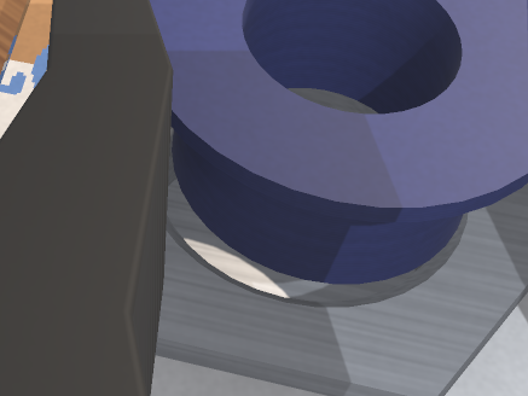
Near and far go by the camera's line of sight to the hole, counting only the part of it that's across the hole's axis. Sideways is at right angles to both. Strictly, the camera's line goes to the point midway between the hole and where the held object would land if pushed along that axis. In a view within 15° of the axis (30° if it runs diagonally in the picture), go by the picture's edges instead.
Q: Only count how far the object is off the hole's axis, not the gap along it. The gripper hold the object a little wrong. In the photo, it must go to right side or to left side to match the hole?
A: Left side
